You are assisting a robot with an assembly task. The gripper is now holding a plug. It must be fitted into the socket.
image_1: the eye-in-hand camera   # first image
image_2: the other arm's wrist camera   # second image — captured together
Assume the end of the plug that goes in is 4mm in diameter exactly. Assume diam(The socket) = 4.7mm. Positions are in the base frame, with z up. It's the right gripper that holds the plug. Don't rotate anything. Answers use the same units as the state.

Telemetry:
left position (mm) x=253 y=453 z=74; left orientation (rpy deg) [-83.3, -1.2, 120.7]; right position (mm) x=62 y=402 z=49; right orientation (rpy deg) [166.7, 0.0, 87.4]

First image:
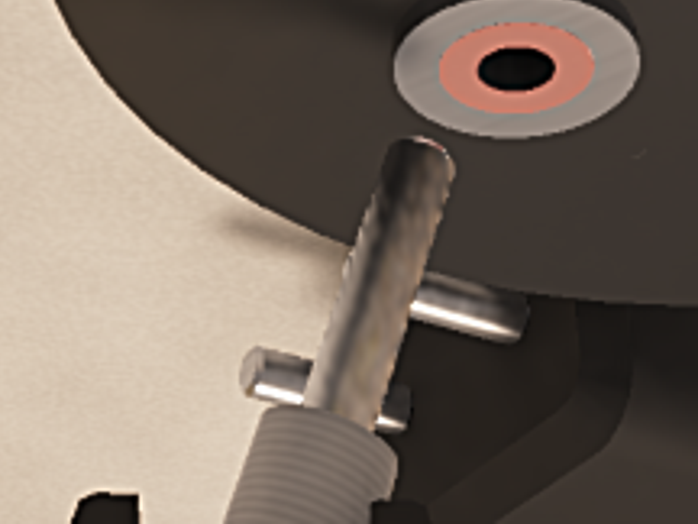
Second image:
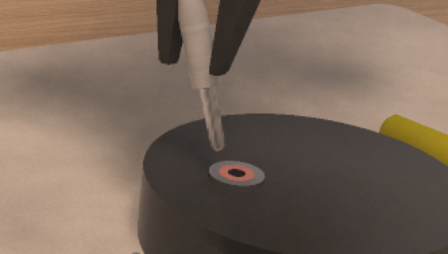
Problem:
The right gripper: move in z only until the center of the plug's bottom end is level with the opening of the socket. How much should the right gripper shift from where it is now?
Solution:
x=0 y=0 z=-6

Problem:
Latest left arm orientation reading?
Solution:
[-83.3, -1.2, 120.7]
